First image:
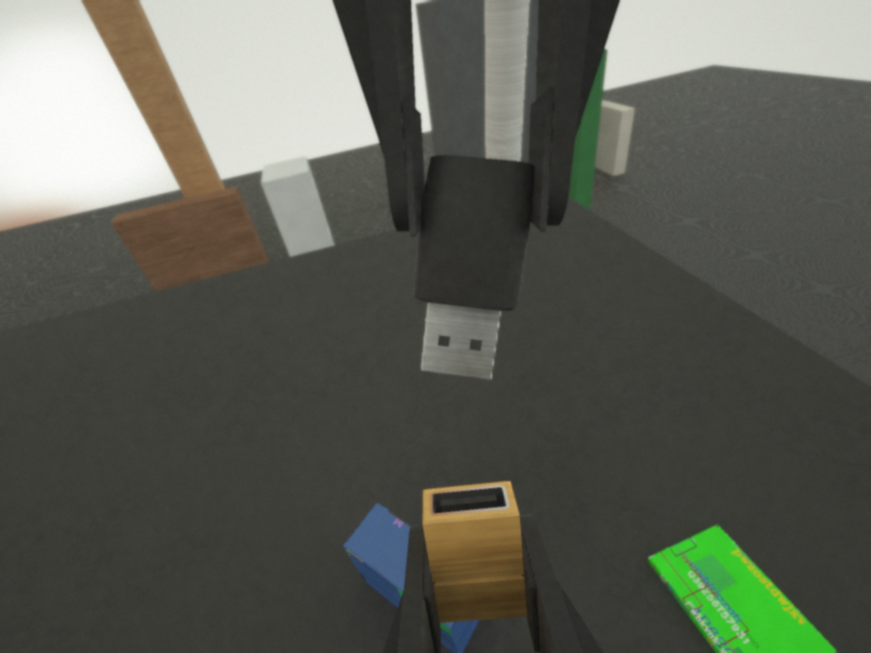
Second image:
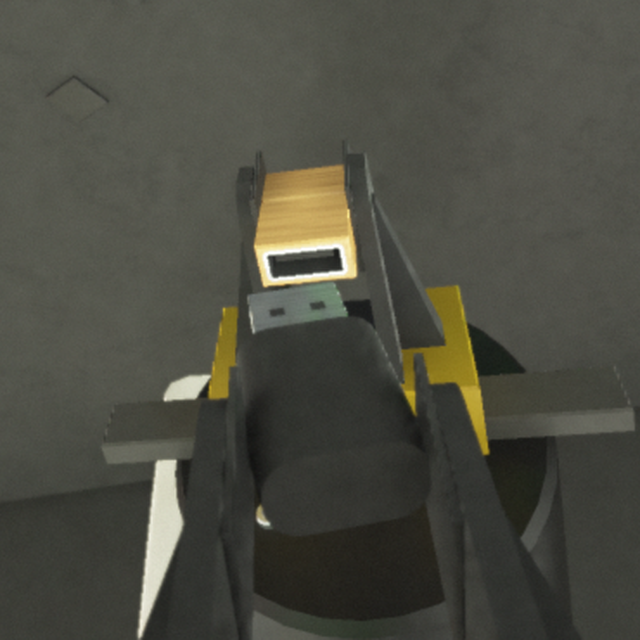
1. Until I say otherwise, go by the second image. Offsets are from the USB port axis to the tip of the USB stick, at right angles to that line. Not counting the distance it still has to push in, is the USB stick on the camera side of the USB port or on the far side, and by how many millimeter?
On the camera side, 8 mm.
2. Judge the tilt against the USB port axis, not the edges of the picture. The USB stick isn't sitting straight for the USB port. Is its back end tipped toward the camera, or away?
Toward
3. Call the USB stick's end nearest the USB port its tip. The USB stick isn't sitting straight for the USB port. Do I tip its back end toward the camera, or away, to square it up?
Away
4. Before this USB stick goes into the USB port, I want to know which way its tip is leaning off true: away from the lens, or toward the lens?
Away from the lens
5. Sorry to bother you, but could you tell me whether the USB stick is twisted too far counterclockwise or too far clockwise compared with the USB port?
Clockwise
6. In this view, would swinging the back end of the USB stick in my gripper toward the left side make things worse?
No
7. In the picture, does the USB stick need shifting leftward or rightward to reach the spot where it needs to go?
It needs shifting rightward.
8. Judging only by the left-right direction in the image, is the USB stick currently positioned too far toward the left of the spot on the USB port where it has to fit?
Yes
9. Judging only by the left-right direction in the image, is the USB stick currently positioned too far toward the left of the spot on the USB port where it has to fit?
Yes
